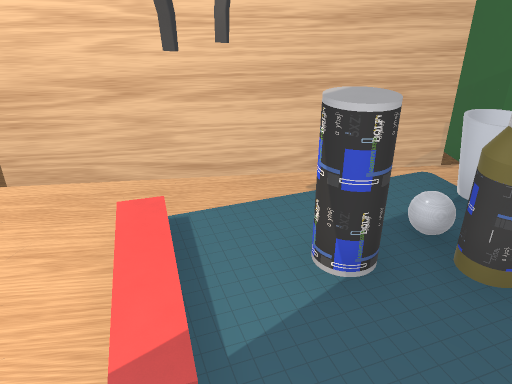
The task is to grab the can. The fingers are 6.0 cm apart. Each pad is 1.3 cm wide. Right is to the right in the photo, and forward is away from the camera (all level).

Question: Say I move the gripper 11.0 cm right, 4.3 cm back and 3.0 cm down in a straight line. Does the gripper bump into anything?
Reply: Yes
